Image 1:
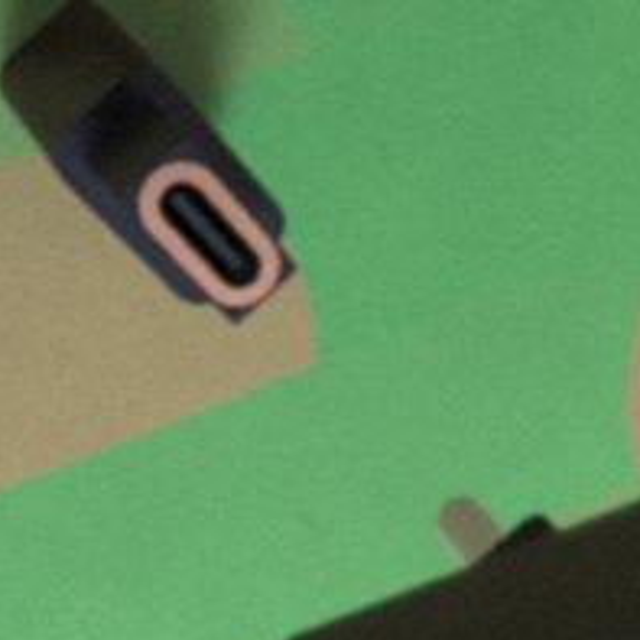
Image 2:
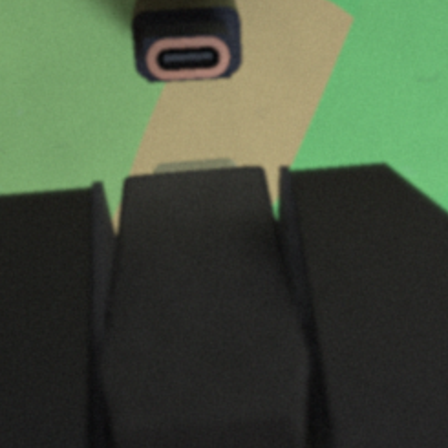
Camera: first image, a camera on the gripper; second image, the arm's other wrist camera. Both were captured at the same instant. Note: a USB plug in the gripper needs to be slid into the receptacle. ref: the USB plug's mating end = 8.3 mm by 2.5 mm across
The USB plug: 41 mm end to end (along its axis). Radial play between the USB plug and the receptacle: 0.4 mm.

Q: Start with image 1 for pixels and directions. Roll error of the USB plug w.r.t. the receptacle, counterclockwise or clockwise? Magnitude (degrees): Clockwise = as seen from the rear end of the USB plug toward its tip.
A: 1° counterclockwise
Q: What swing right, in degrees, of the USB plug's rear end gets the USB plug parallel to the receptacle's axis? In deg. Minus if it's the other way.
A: 1
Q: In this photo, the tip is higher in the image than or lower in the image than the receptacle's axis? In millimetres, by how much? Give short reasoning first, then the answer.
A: Tip at (488, 546), receptacle at (211, 236)
Gap along the axis ≈ 42.7 mm
Pushed straight in, it lands at (218, 229)
Its miss has a component of 5.4 px toward the top of the picture
Scale that way ≈ 14.36 px/mm
Offset = 5.4 / 14.36 = 0.4 mm
So: 0.4 mm higher
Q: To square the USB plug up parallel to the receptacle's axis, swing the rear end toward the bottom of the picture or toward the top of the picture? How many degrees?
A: 0°
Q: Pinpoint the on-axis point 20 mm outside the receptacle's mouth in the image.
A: (318, 364)
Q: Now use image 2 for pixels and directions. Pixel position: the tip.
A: (194, 171)
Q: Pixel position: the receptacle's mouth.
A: (188, 58)
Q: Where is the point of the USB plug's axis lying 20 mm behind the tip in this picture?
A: (200, 275)
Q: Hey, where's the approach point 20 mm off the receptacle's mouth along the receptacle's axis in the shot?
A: (191, 103)
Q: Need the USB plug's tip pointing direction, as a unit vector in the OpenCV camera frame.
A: [-0.05, -0.51, 0.86]
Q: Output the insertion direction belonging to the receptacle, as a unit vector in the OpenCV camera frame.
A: [-0.05, -0.49, 0.87]
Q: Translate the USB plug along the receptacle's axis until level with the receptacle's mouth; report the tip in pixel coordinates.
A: (187, 53)
